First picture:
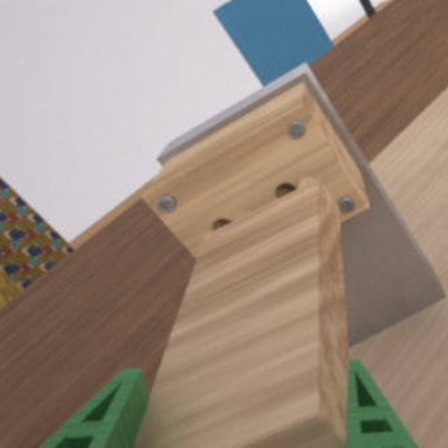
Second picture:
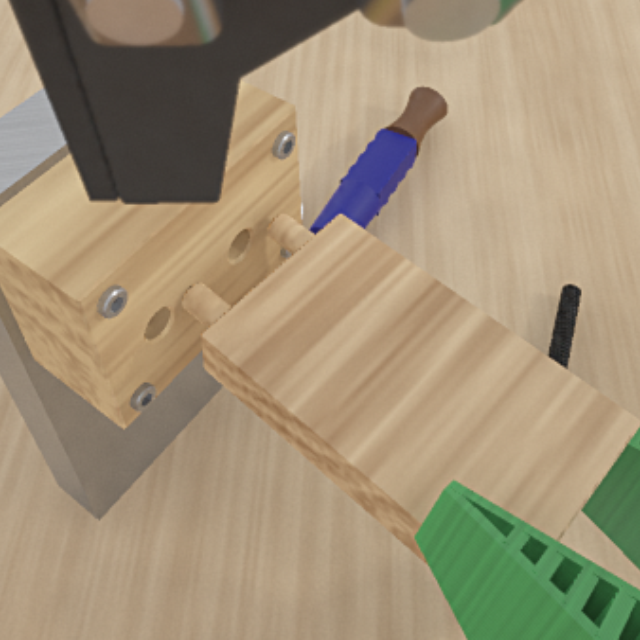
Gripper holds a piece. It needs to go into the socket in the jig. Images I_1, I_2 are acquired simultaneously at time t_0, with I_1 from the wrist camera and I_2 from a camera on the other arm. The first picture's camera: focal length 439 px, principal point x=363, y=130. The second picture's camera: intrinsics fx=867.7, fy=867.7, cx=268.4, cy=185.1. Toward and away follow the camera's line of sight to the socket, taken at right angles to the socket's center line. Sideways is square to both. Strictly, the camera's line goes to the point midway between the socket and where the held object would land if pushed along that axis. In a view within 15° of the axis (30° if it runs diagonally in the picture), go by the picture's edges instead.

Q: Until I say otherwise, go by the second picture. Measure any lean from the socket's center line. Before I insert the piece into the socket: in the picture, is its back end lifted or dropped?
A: Dropped

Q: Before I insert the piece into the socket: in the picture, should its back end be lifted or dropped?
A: Lifted

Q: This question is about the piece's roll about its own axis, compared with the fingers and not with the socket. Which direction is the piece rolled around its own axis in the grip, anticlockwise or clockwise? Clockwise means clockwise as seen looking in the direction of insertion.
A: Anticlockwise

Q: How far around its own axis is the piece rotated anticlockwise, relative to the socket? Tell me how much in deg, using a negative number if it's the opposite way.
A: -1

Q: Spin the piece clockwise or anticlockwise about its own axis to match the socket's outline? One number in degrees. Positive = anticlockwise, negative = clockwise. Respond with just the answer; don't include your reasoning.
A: 1

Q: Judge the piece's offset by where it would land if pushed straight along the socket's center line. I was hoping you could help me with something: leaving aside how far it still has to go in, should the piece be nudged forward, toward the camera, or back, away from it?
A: forward
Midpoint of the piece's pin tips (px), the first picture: x=275, y=199
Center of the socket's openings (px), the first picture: x=254, y=211
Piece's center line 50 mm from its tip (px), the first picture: x=254, y=342
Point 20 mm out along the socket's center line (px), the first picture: x=246, y=250
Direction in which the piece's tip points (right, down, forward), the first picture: [-0.09, -0.45, 0.89]
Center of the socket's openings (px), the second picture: x=201, y=284
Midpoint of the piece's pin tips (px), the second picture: x=234, y=257
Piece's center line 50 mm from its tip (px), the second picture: x=446, y=422
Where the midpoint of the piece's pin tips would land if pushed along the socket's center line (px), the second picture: x=229, y=254
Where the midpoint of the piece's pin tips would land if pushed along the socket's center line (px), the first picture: x=275, y=197

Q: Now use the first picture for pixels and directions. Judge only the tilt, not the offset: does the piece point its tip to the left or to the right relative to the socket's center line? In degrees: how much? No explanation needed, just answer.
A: 0°
